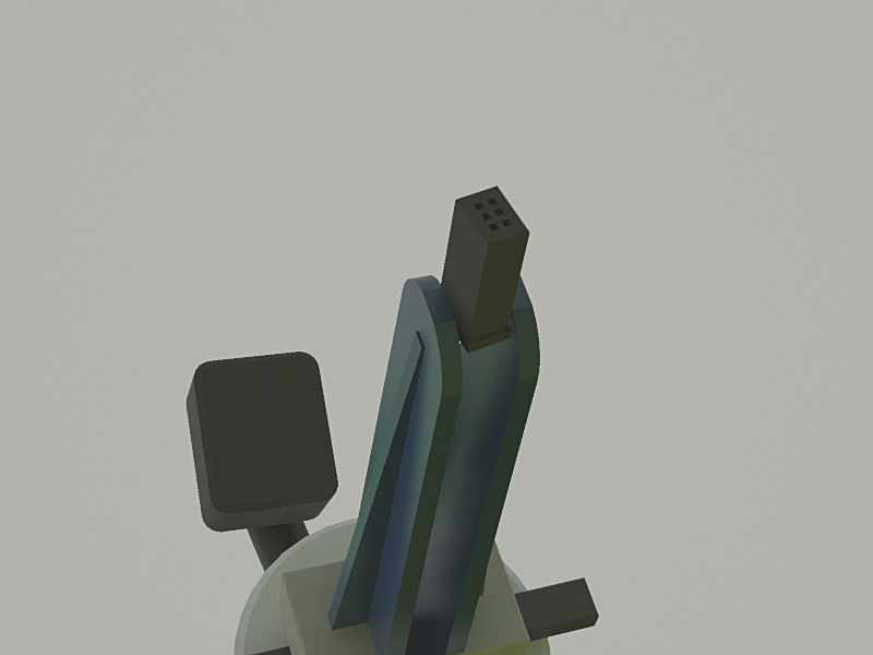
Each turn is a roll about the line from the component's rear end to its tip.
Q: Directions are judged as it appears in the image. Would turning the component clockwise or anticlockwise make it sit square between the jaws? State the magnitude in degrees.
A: 11 degrees clockwise
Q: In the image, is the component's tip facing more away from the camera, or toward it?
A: toward
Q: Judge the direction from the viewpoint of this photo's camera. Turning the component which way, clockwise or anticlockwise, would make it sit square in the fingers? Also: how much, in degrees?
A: 11 degrees clockwise
